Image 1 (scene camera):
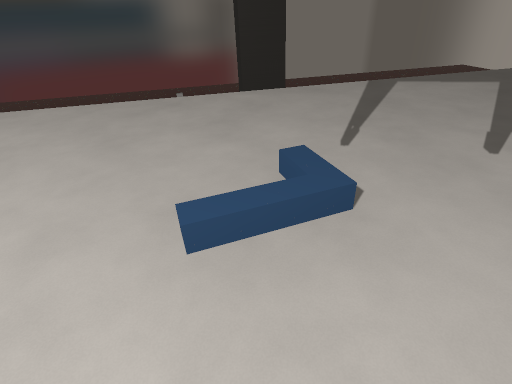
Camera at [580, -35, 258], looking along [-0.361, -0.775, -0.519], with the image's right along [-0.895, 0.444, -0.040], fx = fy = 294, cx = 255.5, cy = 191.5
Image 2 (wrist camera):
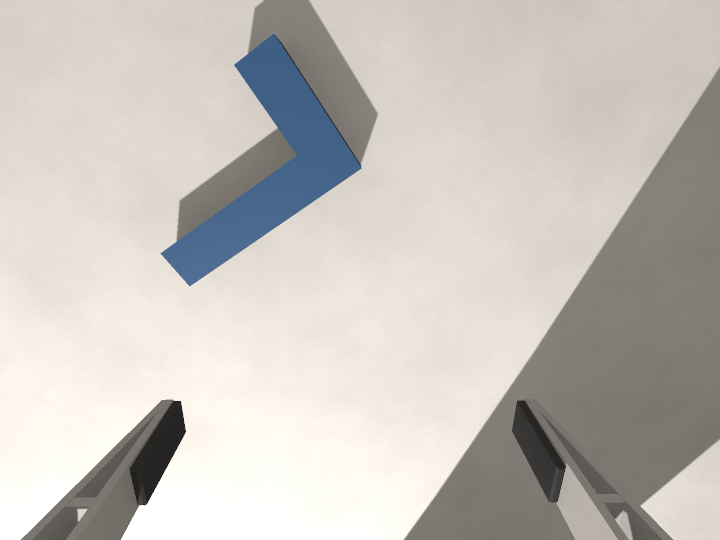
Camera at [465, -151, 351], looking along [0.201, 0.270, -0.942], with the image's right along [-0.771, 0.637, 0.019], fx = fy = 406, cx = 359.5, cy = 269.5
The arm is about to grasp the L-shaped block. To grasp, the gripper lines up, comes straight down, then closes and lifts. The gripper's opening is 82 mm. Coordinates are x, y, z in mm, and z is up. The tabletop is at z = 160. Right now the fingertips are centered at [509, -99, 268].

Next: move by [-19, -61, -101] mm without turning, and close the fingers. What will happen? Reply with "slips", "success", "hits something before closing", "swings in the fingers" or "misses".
success
